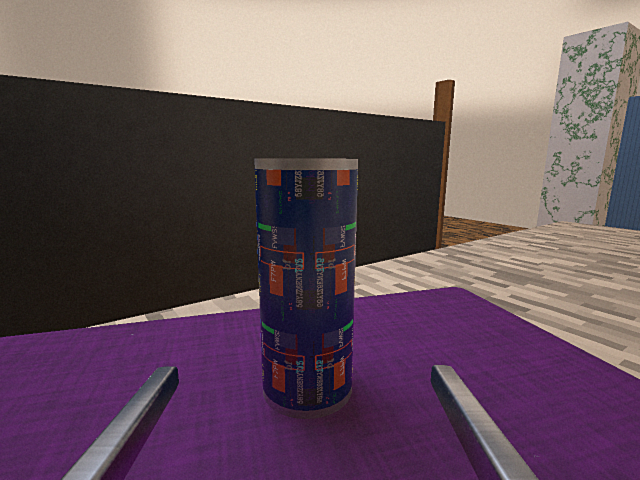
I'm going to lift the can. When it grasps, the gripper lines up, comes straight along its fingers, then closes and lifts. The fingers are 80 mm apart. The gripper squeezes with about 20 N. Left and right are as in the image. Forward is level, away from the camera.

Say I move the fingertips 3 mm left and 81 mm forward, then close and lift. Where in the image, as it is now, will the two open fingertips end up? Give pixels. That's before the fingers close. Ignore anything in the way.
(231, 285) and (379, 285)

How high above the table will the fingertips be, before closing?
67 mm

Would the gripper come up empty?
No

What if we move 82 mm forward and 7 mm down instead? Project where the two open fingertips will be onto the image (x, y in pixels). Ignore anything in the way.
(238, 297) and (384, 297)

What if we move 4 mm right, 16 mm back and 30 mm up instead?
(158, 308) and (473, 307)

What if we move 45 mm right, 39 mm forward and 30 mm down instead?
(319, 383) and (499, 382)

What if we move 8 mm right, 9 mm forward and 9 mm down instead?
(215, 382) and (444, 381)
